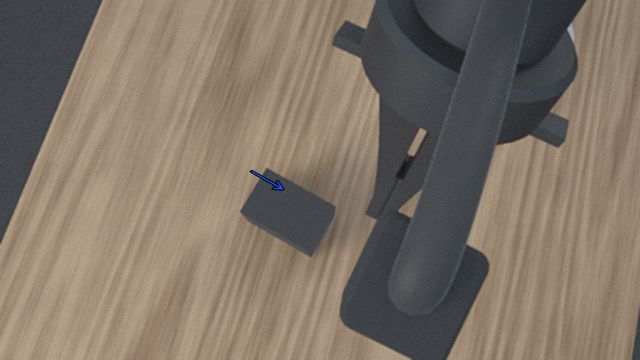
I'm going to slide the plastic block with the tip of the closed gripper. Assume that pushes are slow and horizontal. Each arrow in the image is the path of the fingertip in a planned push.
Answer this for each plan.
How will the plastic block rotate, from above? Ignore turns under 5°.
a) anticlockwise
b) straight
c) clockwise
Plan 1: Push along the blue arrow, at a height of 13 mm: c
